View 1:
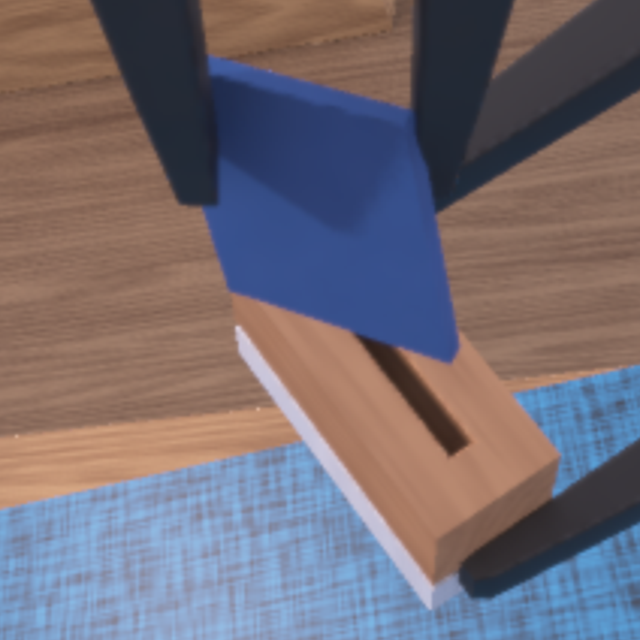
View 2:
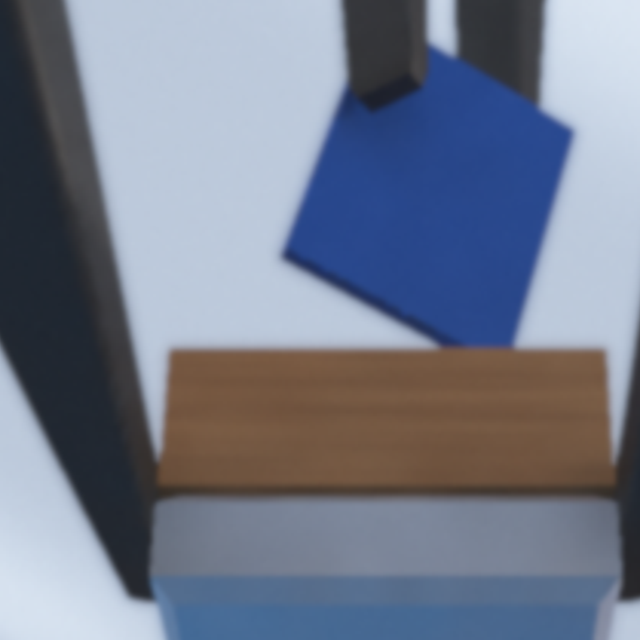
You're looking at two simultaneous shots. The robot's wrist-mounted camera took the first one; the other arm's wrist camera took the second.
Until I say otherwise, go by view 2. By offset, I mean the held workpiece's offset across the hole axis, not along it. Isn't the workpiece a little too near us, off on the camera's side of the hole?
No
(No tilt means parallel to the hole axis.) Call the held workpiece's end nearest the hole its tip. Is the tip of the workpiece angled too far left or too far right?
Too far left
